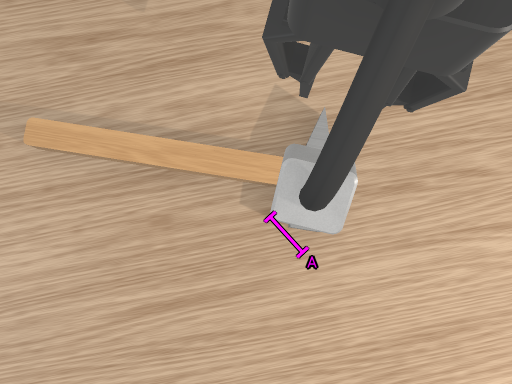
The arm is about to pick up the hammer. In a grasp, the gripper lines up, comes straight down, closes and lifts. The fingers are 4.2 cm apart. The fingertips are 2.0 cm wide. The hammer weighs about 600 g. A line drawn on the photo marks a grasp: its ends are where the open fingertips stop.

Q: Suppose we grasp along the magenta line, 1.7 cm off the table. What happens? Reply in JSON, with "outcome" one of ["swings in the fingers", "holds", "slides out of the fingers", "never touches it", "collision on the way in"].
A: {"outcome": "slides out of the fingers"}

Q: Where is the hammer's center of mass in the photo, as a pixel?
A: (292, 177)
